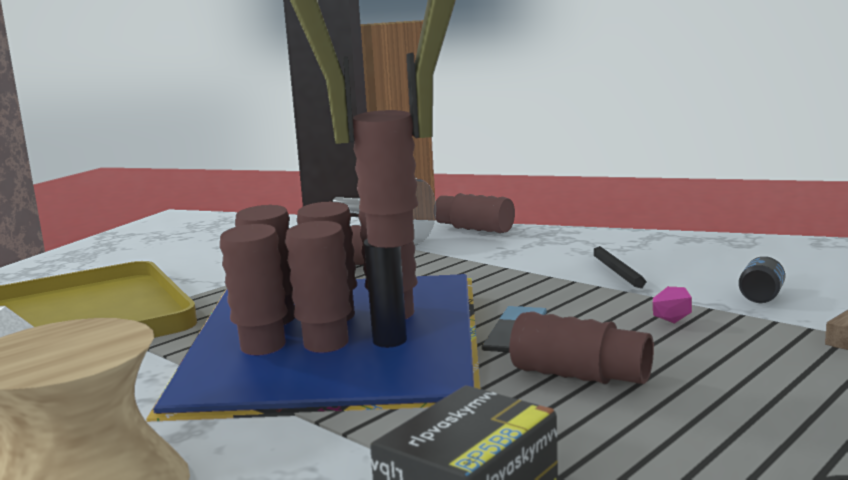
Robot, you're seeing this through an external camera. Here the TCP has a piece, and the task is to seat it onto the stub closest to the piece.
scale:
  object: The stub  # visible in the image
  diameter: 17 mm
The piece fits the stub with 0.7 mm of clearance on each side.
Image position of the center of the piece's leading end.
[391, 239]
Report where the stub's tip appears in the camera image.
[381, 241]
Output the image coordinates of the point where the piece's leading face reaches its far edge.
[390, 232]
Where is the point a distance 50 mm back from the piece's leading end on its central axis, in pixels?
[383, 135]
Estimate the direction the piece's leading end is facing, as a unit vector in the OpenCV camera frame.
[0.06, 0.94, 0.33]
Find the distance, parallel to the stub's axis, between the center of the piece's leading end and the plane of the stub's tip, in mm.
0.4 mm
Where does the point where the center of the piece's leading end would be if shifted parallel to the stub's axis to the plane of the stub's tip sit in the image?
[391, 240]
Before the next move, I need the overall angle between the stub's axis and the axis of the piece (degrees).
0°
